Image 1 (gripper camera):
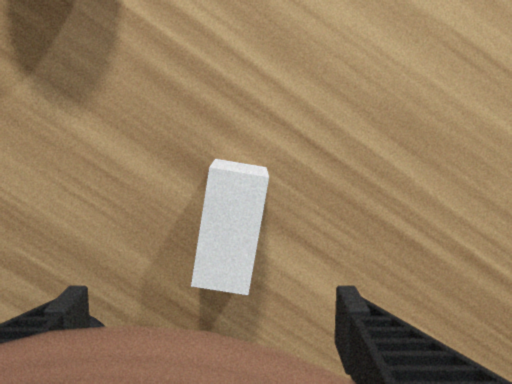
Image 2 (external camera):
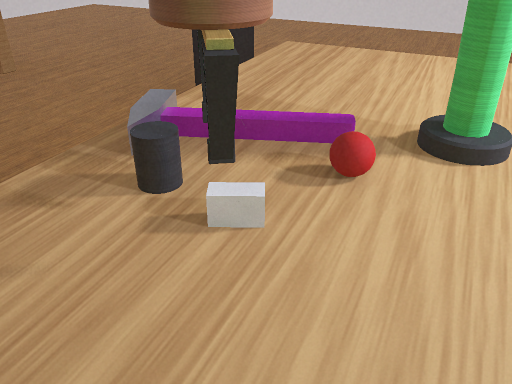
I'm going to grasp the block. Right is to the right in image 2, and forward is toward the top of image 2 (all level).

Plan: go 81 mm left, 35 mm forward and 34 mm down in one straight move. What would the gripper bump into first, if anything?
The cylinder
